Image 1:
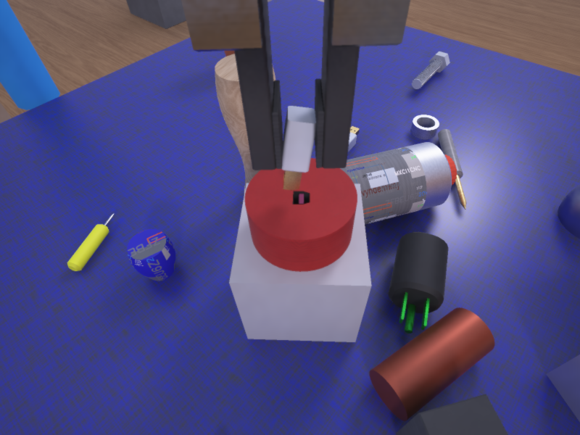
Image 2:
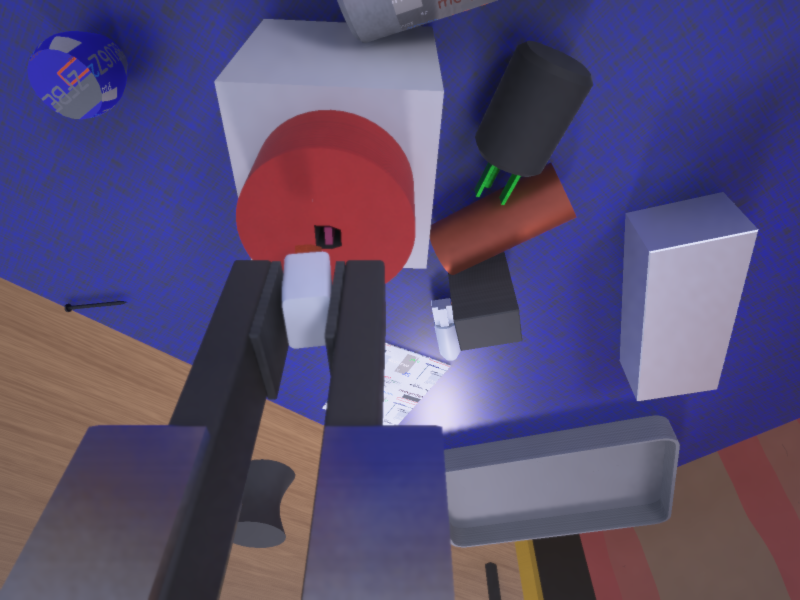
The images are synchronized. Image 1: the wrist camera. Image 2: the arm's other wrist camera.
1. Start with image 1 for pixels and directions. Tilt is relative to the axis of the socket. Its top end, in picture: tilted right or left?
right
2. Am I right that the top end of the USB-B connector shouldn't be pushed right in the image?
Yes
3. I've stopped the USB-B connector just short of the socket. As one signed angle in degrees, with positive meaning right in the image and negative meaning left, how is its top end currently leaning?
9°
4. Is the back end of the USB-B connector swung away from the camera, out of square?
Yes
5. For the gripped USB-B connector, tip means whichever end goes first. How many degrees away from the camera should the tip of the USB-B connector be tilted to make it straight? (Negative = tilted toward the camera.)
10°
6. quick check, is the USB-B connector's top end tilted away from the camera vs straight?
yes
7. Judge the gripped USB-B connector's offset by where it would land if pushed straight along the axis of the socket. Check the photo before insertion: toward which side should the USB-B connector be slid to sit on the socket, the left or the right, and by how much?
The right, 4.6 mm
